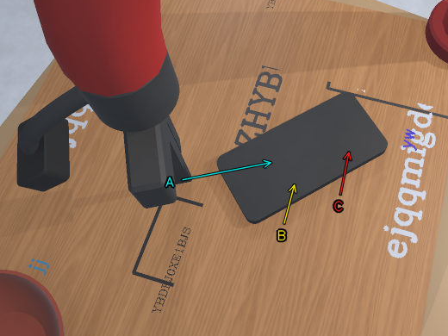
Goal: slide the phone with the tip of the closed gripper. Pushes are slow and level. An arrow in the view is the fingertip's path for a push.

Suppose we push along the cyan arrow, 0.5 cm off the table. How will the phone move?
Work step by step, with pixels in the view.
The push goes from [182, 179] to [270, 162].
In the view, it goes mostly right.
The center of mass is at [302, 154].
The push's line passes through the center of mass.
Pushing right, through the center of mass, slides it with almost no turn.
Answer: It slides along with almost no turn.
